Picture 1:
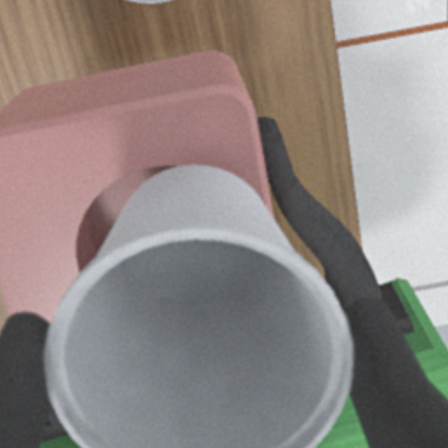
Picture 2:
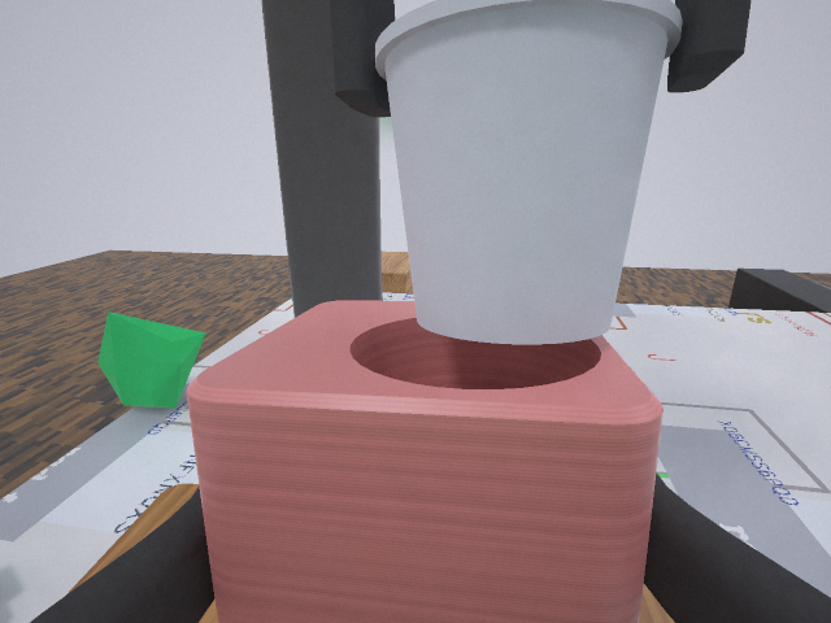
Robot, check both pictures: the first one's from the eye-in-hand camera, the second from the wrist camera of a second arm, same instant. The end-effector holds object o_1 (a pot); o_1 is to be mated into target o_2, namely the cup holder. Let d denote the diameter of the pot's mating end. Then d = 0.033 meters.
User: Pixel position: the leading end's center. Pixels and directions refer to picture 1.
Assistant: (194, 237)
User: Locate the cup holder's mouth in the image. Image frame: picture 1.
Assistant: (169, 253)
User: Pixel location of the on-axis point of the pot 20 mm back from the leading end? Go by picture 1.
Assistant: (196, 286)
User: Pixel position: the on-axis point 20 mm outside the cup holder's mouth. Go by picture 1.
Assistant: (167, 305)
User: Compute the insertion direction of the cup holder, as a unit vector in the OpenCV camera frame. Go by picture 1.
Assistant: [-0.01, -0.30, 0.95]
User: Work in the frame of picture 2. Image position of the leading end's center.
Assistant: (509, 319)
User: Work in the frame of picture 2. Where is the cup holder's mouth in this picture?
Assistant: (471, 342)
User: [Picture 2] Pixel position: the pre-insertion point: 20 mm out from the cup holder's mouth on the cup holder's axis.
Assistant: (472, 224)
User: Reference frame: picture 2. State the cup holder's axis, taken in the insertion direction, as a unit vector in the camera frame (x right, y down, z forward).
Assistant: [0.02, 0.97, 0.22]
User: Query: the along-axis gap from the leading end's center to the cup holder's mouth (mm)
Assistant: 3.2
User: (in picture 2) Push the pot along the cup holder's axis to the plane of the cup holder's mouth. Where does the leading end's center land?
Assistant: (509, 336)
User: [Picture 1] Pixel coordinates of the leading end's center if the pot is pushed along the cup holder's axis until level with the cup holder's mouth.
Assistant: (194, 230)
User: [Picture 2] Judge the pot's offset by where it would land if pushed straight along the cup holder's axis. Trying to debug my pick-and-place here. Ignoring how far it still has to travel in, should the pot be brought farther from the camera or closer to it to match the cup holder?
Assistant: Closer
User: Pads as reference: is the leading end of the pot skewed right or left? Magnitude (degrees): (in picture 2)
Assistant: 0 degrees
